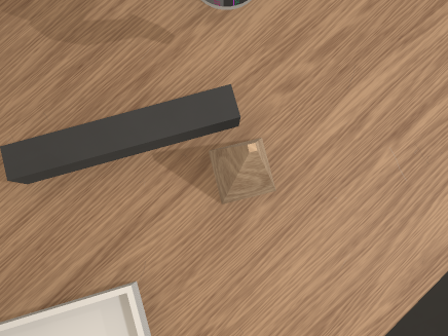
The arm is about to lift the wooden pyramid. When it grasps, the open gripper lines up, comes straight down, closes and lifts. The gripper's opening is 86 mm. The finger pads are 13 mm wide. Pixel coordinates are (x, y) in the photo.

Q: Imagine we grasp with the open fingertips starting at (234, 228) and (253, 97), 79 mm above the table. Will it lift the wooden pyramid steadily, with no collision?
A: Yes
